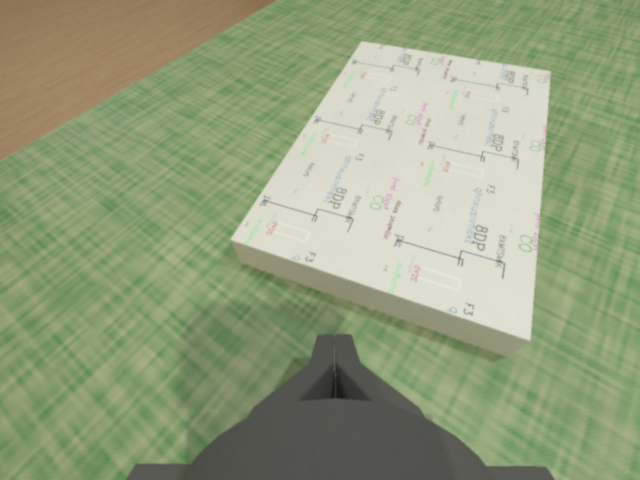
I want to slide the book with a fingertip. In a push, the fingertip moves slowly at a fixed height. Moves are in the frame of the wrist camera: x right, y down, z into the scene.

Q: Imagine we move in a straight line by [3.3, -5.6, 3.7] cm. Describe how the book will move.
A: It slides along with almost no turn.
